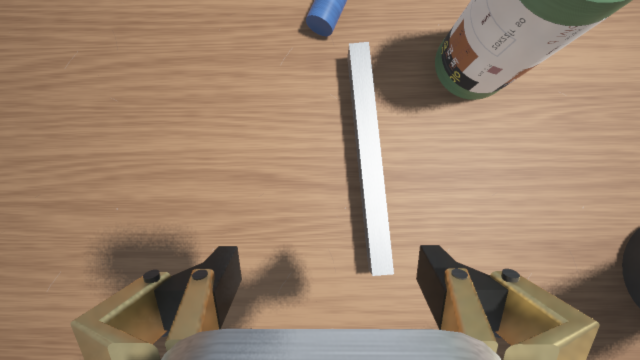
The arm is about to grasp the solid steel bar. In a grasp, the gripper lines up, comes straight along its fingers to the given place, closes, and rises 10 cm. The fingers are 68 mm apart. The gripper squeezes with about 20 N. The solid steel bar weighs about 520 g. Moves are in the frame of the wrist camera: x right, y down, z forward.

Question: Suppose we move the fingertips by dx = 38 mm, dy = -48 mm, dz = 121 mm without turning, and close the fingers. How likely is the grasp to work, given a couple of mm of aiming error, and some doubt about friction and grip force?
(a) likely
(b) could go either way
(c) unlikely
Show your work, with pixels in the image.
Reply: Open fingertips: (328, 160) and (414, 159)
Their height above the table: 20 mm
Way in: clear.
The fingers overlap it by 6 mm from their tips.
Width at the pads: 16 mm
Once gripped, the pads press on it about 5° from head-on.
Weight: about 520 g
Center of mass: (368, 156)
The pads can hold that.
Answer: a
